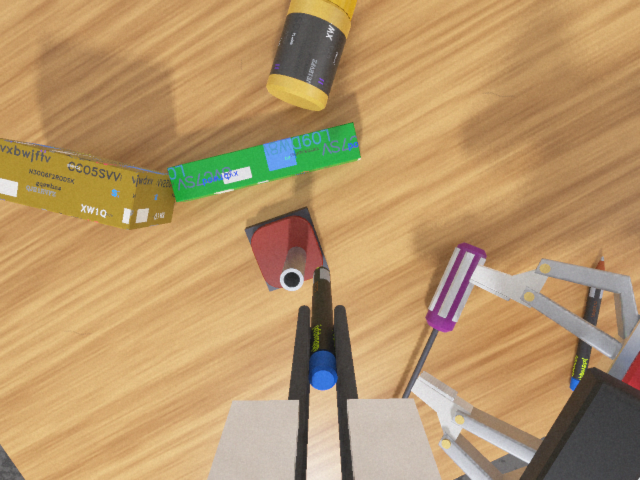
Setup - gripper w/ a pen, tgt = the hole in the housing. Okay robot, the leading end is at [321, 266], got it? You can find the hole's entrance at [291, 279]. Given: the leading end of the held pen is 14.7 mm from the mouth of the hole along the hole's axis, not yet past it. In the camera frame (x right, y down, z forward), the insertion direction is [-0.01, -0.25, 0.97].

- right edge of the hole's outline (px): [300, 280]
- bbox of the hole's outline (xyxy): [283, 271, 300, 287]
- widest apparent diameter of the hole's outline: 17 px
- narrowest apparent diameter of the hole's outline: 16 px
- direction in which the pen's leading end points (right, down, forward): [-0.01, -0.29, 0.96]
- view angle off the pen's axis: 19.4 degrees
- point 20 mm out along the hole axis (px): [289, 293]
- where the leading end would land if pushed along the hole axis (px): [321, 258]
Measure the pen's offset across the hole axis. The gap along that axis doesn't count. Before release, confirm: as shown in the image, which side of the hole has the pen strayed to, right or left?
Right
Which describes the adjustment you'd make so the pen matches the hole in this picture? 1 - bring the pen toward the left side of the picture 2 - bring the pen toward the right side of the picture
1
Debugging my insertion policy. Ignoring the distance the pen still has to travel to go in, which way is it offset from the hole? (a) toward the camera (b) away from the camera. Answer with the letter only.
a
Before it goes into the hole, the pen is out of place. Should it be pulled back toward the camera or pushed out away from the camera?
Pushed out
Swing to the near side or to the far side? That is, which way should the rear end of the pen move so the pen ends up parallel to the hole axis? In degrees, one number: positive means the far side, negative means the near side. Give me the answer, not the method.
-2.1
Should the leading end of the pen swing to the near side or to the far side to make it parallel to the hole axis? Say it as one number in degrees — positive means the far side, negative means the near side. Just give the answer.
2.1
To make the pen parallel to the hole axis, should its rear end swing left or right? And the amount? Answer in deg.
0.2 degrees left
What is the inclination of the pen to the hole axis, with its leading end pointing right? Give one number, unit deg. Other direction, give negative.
-0.2
